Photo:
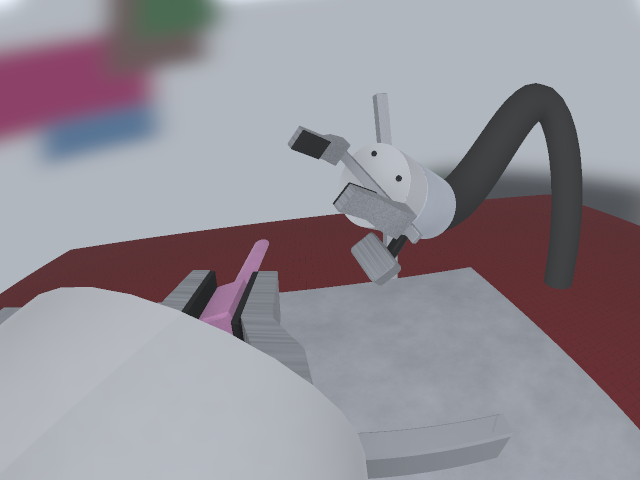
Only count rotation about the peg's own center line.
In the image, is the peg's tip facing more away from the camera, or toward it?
away

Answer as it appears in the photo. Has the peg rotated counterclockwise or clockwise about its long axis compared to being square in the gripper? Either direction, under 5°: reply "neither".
counterclockwise
